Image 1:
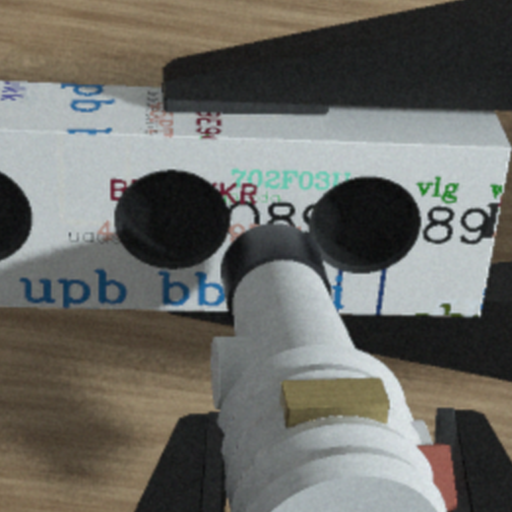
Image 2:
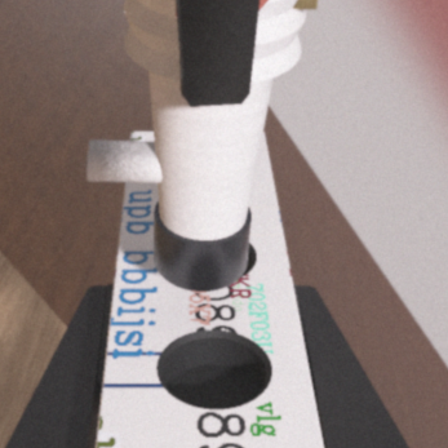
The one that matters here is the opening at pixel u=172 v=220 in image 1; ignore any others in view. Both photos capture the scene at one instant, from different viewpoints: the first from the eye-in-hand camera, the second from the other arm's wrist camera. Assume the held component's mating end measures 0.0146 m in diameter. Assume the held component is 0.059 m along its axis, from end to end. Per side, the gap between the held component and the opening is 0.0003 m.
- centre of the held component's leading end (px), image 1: [270, 265]
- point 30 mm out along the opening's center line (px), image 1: [170, 341]
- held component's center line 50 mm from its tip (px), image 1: [332, 498]
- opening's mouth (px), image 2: [208, 255]
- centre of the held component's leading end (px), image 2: [200, 261]
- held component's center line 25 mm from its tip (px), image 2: [208, 122]
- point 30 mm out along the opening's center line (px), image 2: [212, 97]
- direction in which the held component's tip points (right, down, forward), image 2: [-0.03, 0.80, 0.59]
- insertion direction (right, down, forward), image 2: [0.00, 0.85, 0.53]
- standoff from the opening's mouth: 8.6 mm
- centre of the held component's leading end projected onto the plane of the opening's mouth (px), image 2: [199, 305]
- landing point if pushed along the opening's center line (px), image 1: [267, 234]
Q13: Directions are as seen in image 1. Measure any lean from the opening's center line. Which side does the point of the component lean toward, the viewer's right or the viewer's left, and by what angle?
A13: The viewer's left, 5°
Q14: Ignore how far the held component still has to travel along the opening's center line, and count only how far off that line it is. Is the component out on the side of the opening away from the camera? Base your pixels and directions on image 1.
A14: Yes
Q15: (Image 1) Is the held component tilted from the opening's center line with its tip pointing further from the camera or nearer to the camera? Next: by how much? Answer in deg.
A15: further, 1 deg
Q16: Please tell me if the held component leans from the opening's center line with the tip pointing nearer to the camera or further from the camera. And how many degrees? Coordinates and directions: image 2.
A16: further, 4 deg
